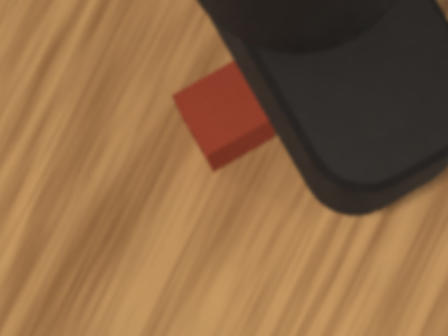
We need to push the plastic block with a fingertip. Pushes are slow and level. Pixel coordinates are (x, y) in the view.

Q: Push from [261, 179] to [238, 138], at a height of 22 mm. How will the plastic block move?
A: It slides along with almost no turn.
